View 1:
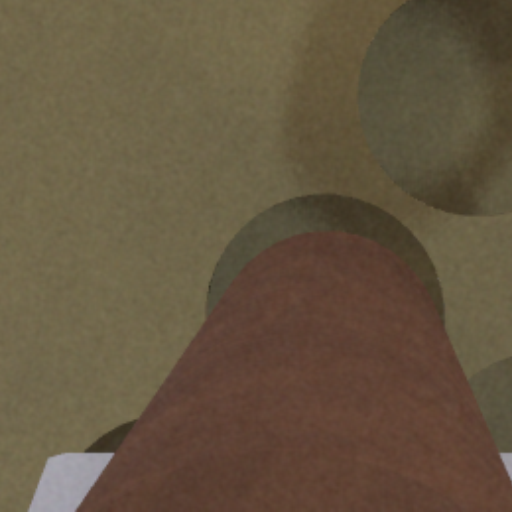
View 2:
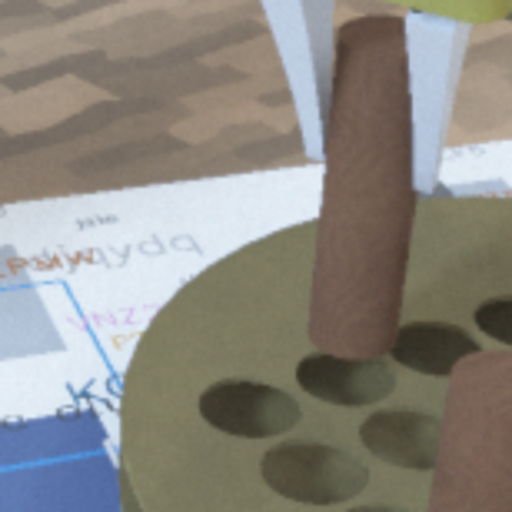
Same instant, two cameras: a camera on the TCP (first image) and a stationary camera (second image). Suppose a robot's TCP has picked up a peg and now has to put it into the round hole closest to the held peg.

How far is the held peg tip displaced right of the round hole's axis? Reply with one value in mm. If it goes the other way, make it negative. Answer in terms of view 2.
0

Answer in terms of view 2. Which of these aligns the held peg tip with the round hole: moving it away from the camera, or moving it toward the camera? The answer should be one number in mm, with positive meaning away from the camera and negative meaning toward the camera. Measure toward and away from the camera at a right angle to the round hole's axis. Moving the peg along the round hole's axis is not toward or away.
1
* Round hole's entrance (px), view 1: (324, 315)
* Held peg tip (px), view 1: (327, 347)
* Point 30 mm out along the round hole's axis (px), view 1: (319, 360)
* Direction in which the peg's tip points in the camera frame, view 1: [0.04, 0.11, 0.99]
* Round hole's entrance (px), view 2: (346, 376)
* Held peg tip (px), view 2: (352, 334)
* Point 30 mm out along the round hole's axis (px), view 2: (355, 295)
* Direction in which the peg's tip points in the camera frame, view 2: [-0.06, 0.76, 0.65]
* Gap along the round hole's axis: 17 mm
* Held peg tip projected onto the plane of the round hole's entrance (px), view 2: (346, 378)
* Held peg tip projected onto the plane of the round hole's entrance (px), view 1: (329, 324)

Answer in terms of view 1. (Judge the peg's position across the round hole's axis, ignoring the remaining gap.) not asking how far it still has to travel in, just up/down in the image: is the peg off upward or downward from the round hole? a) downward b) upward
a

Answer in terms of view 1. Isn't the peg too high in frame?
No
